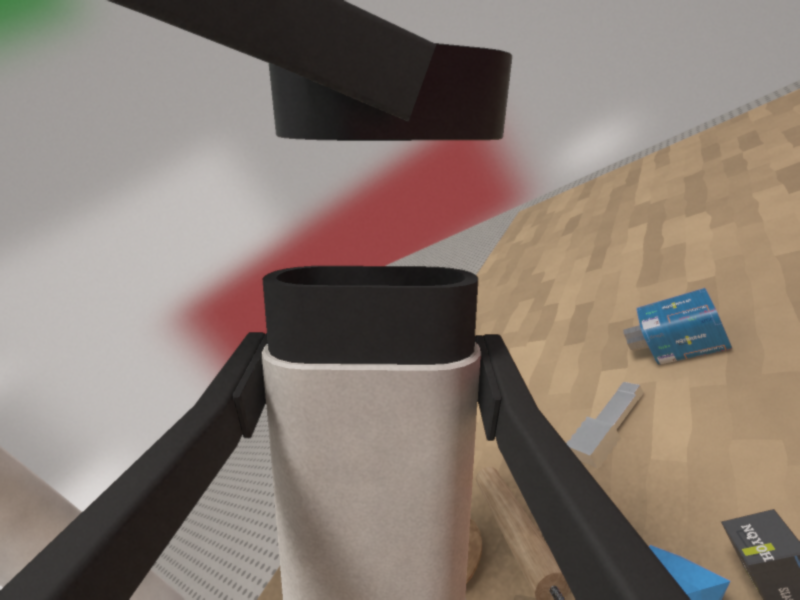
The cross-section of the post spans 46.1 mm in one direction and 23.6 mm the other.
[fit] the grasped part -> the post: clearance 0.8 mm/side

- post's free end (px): [371, 275]
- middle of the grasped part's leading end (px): [394, 137]
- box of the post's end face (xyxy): [262, 265, 478, 287]
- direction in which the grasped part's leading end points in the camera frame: [-0.02, 0.91, 0.42]
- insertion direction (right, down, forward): [-0.01, 0.97, 0.26]
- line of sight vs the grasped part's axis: 88°
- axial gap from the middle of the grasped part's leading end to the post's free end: 30 mm
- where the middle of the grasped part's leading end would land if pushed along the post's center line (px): [393, 265]
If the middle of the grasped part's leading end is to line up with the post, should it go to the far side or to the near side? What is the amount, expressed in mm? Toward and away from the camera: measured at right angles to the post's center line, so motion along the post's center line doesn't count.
12 mm to the near side
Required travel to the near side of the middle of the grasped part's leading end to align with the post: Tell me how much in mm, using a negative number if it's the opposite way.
+12
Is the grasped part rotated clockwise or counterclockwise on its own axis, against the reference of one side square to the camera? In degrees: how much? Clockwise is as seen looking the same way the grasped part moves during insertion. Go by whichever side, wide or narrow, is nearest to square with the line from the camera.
23° counterclockwise
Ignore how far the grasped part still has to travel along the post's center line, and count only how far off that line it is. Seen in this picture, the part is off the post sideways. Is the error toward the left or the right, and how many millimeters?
Toward the right, 5 mm
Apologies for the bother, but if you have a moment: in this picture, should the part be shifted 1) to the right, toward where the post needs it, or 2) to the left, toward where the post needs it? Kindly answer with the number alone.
2
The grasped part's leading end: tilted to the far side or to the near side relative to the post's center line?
far side
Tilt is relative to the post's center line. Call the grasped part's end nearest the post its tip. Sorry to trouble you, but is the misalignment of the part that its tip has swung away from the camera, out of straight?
Yes
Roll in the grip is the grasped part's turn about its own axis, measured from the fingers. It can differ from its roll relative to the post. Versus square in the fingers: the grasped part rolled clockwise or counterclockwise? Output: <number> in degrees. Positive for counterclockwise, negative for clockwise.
+24
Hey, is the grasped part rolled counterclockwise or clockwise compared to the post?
counterclockwise
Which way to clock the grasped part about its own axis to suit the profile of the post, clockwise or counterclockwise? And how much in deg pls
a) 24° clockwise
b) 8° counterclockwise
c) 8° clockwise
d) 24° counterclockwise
a
